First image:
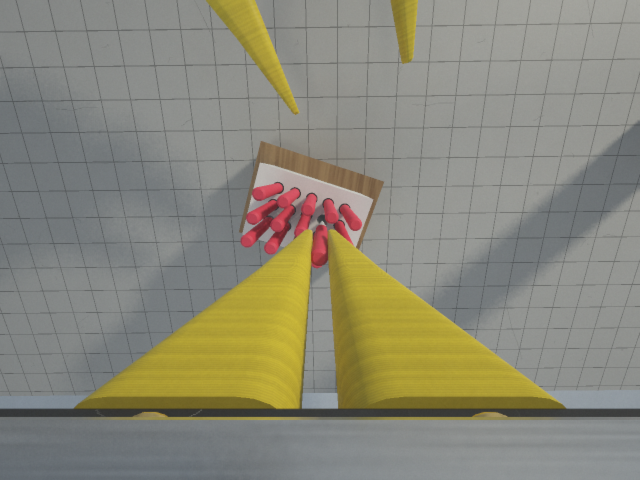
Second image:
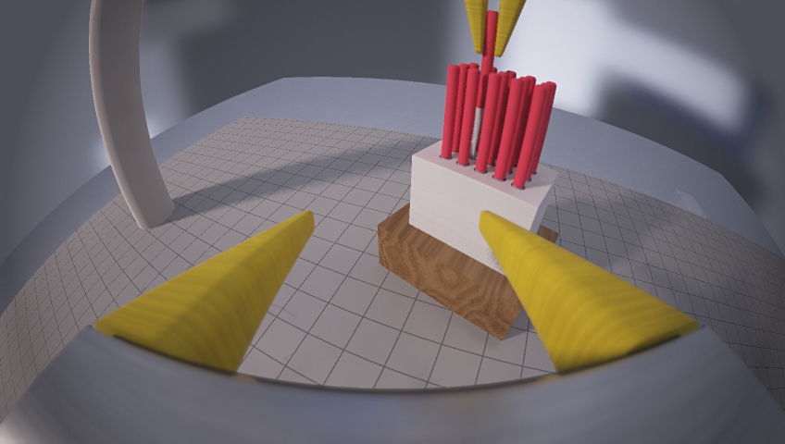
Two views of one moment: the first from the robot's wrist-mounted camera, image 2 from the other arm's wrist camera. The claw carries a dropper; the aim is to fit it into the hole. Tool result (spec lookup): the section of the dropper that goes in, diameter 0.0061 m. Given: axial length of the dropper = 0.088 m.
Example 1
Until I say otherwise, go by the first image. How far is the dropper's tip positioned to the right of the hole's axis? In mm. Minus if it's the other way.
-0.5
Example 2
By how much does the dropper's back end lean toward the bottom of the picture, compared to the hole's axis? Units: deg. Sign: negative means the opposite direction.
-1.8
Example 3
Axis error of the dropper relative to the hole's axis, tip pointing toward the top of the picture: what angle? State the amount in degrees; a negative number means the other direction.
-1.8
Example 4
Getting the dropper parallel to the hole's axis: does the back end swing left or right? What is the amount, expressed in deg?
Right, 1.2°
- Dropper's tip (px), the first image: (322, 221)
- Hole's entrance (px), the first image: (322, 220)
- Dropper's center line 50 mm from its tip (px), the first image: (320, 236)
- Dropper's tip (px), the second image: (473, 155)
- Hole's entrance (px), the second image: (472, 157)
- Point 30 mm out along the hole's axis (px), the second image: (478, 111)
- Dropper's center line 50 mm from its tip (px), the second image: (485, 77)
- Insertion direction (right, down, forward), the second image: [-0.01, 0.77, 0.64]
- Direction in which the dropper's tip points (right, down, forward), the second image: [-0.02, 0.75, 0.66]
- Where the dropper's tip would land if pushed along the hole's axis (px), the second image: (473, 156)
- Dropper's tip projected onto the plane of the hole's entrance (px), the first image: (322, 221)
